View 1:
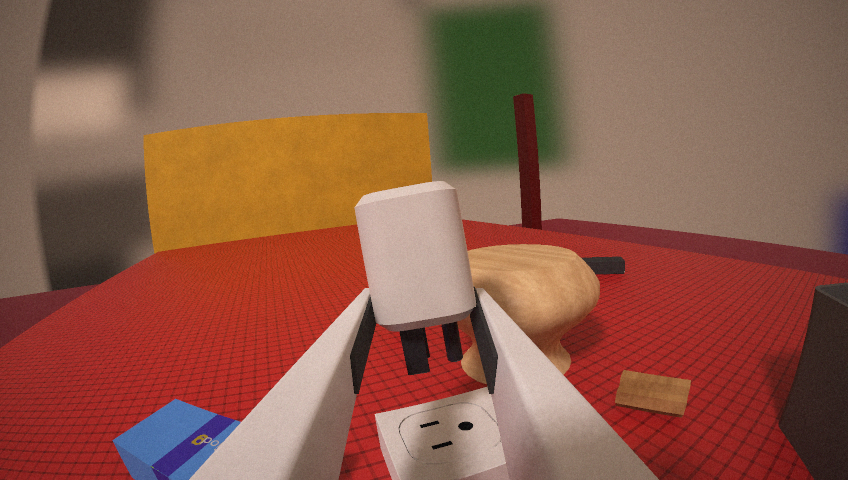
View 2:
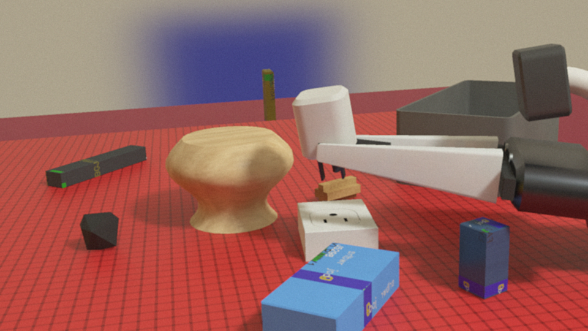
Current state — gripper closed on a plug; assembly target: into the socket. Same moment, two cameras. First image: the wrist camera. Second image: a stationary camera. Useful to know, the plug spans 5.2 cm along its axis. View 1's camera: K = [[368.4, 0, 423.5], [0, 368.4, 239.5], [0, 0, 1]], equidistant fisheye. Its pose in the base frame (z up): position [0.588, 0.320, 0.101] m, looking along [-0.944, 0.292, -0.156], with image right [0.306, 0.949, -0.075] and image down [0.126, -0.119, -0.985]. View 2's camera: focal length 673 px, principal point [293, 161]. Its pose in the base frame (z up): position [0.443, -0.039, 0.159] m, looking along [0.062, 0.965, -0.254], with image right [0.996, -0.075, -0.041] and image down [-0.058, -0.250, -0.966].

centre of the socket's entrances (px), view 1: [449, 430]
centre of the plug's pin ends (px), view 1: [436, 363]
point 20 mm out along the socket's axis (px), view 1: [446, 382]
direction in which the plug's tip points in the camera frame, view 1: [0.18, 0.98, 0.02]
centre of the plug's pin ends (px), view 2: [335, 175]
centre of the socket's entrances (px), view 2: [334, 217]
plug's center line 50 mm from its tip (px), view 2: [320, 95]
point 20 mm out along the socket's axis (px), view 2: [333, 186]
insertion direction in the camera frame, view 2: [0.04, 0.97, 0.25]
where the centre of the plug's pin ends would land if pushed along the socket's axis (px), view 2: [336, 219]
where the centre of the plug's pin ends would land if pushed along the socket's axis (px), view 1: [441, 434]

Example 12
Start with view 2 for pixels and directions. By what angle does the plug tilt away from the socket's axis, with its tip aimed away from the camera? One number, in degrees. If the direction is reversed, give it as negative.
+4

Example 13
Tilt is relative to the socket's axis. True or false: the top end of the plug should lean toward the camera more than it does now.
False

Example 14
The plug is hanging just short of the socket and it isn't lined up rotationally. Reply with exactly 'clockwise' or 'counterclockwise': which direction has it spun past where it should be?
clockwise

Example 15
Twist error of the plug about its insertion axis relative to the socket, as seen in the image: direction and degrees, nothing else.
clockwise 18°

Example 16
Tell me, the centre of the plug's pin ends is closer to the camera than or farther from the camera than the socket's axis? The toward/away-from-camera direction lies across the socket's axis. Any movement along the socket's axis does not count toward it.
closer

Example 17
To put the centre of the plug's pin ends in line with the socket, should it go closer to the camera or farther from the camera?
farther
